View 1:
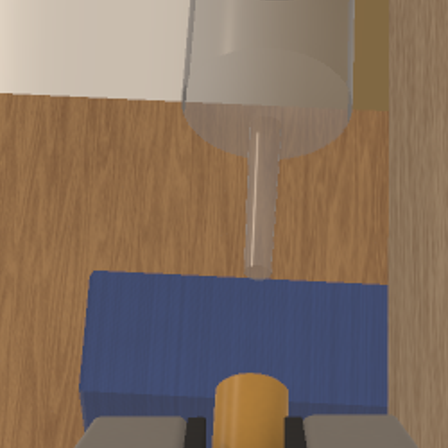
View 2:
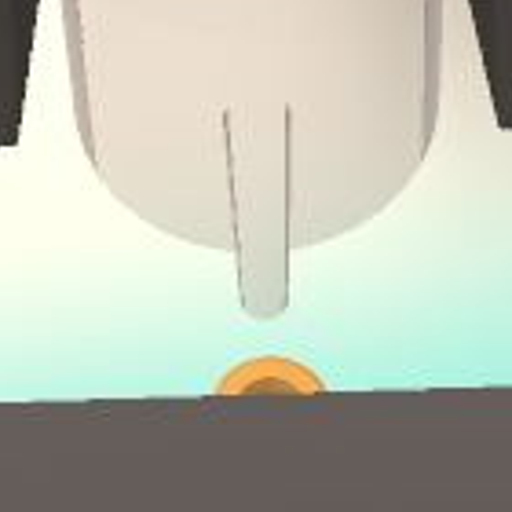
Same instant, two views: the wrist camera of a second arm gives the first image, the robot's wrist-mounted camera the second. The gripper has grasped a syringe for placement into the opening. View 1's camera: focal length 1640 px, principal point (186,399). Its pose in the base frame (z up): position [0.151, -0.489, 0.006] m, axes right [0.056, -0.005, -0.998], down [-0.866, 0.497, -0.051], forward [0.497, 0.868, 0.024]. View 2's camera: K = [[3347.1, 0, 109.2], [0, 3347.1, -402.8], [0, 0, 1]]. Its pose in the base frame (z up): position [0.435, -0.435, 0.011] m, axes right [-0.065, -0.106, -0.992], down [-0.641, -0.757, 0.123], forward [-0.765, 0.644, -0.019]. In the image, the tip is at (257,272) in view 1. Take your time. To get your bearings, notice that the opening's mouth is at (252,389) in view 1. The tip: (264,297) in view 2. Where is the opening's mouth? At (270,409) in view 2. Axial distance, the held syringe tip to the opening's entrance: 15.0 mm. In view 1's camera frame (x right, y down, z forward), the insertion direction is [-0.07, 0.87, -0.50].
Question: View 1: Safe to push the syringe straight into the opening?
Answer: Yes. It's lined up and straight, so guide it straight in.
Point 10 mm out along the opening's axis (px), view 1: (256,310)
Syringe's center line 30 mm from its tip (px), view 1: (268,65)
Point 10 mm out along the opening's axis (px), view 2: (267,335)
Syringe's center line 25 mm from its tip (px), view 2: (255,77)
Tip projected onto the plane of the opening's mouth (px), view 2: (269,410)
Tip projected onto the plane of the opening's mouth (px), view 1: (251,389)
